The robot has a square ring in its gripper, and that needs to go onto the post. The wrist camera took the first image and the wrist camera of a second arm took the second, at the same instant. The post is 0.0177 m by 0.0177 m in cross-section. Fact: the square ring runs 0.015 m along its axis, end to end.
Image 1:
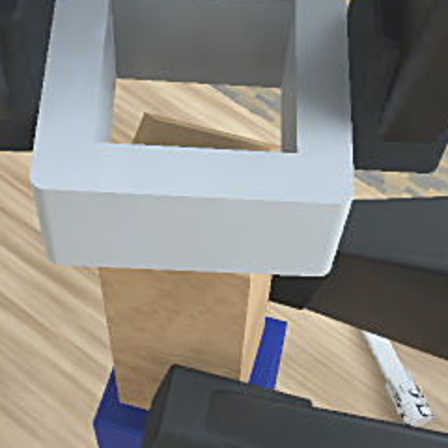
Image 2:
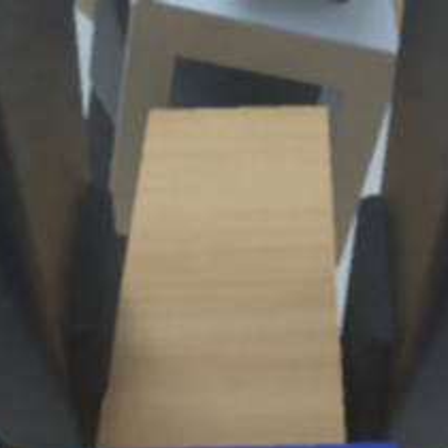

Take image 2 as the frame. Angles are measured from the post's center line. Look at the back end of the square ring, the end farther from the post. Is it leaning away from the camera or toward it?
Toward it
